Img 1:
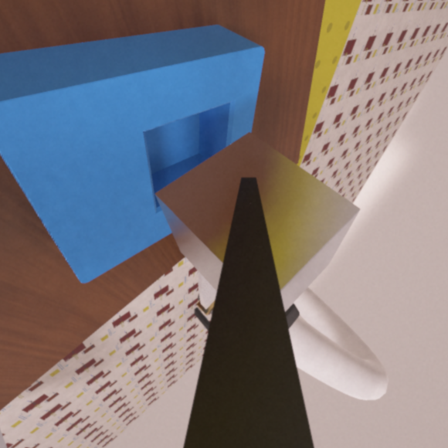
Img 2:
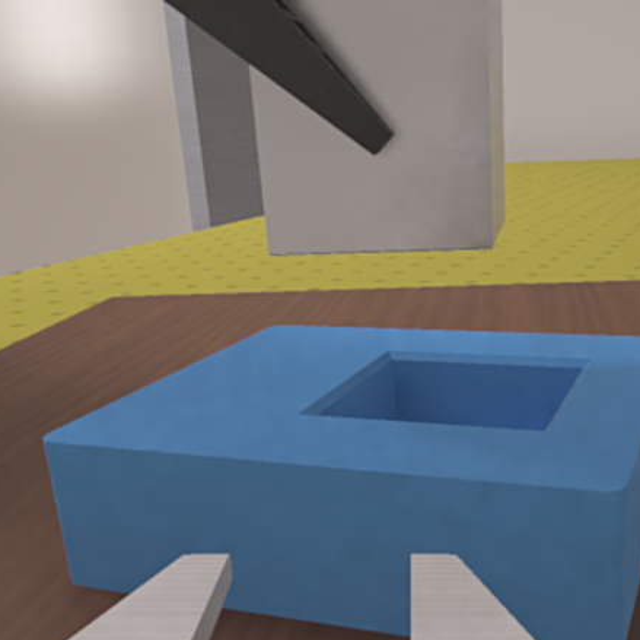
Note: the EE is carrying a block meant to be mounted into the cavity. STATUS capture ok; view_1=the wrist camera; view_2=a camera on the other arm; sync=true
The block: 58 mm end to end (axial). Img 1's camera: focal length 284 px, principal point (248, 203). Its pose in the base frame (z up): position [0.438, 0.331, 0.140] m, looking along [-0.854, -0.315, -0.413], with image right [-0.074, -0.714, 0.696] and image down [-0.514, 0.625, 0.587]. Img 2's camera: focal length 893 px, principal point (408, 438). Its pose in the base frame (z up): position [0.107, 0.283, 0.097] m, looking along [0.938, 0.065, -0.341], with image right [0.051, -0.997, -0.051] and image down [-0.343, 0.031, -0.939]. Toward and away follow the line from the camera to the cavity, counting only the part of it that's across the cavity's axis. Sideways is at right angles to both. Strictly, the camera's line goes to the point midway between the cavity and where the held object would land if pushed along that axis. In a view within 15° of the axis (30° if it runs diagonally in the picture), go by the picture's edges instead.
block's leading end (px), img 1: (211, 195)
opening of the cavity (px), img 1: (194, 158)
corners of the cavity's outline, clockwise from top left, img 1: (147, 133), (232, 103), (225, 174), (158, 209)
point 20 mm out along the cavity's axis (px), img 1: (216, 177)
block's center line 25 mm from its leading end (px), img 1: (248, 228)
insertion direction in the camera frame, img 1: [-0.70, -0.59, 0.41]
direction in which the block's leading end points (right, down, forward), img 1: [-0.70, -0.59, 0.41]
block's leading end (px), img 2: (397, 237)
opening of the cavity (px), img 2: (455, 384)
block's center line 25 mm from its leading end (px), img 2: (391, 127)
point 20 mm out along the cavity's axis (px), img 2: (452, 302)
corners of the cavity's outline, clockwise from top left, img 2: (308, 412), (392, 352), (584, 360), (541, 427)
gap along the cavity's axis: 34 mm
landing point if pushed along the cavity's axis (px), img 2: (404, 373)
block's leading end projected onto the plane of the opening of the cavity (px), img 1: (170, 158)
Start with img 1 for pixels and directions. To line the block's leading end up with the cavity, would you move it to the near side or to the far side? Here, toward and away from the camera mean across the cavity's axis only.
far side
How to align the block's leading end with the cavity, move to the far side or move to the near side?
far side
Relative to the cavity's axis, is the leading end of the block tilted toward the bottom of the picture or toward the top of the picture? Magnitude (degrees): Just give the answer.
0°
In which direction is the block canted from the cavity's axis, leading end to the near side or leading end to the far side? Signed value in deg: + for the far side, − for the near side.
0
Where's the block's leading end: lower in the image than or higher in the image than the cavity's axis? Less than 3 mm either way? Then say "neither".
lower
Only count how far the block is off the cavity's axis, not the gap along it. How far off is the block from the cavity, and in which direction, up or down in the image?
9 mm down
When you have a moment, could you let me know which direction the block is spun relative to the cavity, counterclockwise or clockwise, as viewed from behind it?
Counterclockwise
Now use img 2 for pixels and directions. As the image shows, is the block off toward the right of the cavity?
No
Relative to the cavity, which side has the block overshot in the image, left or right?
Left
